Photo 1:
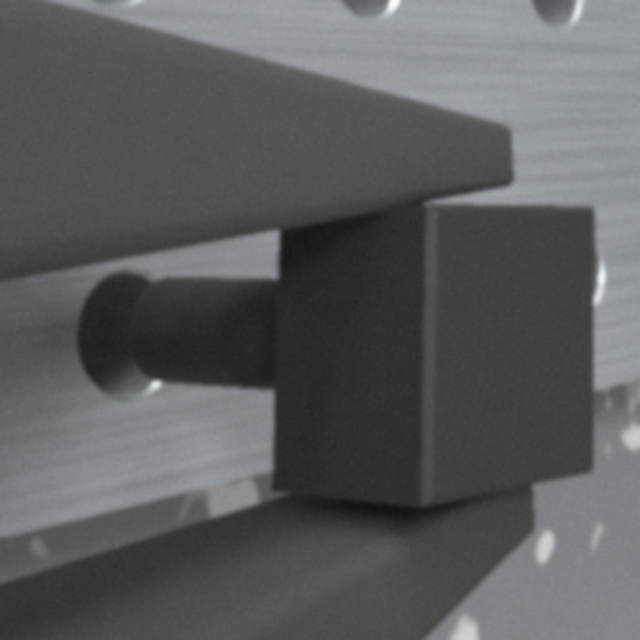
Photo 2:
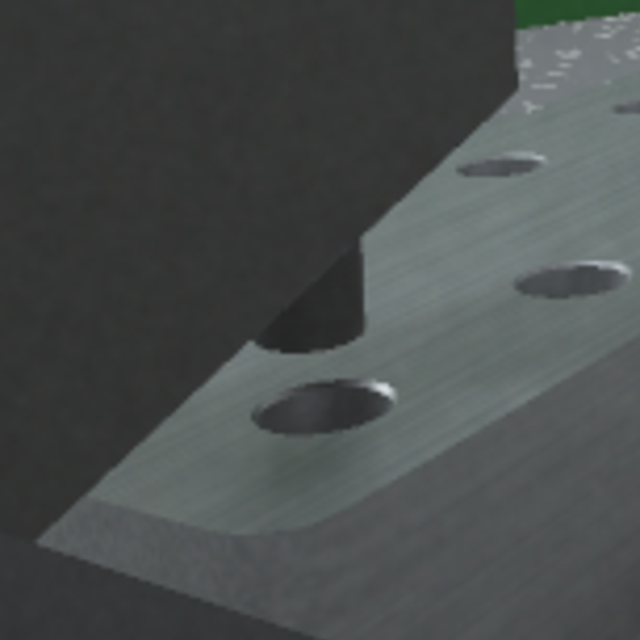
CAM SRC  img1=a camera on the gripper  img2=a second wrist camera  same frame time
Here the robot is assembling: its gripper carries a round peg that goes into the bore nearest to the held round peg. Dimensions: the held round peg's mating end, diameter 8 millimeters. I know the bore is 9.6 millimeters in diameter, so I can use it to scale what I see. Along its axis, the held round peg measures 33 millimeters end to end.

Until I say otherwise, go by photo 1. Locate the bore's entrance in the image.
(129, 334)
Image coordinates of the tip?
(169, 329)
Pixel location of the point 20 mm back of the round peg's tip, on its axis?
(368, 338)
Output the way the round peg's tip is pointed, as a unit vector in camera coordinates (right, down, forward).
[-0.84, 0.07, 0.54]
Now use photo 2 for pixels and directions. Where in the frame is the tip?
(308, 331)
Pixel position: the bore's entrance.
(324, 406)
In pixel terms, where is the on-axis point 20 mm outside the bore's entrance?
(303, 118)
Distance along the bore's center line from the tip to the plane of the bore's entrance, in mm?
5 mm
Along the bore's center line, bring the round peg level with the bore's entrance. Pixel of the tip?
(314, 409)
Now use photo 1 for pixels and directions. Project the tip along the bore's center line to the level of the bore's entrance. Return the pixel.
(121, 331)
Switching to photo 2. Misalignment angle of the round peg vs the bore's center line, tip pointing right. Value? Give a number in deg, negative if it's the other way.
-2
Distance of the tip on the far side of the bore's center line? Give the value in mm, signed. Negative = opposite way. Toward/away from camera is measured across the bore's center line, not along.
0
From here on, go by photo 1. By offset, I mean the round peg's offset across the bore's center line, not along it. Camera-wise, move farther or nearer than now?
Farther
